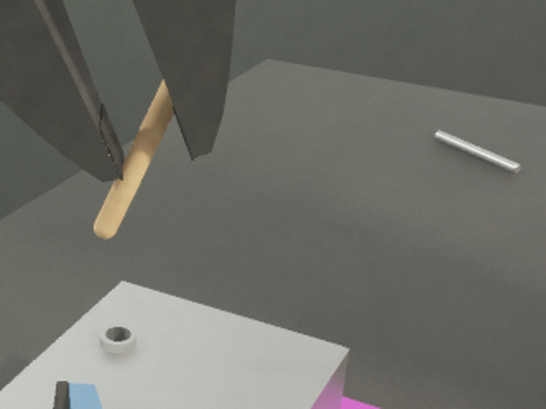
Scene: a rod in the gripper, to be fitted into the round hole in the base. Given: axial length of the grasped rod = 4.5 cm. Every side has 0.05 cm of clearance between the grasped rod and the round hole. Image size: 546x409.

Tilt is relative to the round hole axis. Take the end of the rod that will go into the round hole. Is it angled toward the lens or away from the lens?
Toward the lens
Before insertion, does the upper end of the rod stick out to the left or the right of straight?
right
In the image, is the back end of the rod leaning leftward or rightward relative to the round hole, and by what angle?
Rightward, 25.9°
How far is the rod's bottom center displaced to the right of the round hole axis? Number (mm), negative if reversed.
-4.2
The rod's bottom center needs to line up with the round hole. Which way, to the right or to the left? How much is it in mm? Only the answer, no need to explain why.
Right, 4.2 mm
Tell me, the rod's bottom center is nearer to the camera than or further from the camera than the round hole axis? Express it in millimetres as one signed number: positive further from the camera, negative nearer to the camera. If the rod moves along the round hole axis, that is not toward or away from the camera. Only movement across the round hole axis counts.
+2.4
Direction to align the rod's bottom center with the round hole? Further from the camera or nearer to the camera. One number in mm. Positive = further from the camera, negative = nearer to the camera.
-2.4
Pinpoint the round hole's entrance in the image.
(118, 334)
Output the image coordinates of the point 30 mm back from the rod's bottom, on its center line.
(153, 128)
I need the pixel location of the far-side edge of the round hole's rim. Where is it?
(117, 326)
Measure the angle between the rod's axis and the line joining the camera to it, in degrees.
77.7°
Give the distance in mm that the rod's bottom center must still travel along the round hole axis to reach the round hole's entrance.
28.1 mm
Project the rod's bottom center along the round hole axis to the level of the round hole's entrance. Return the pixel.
(102, 329)
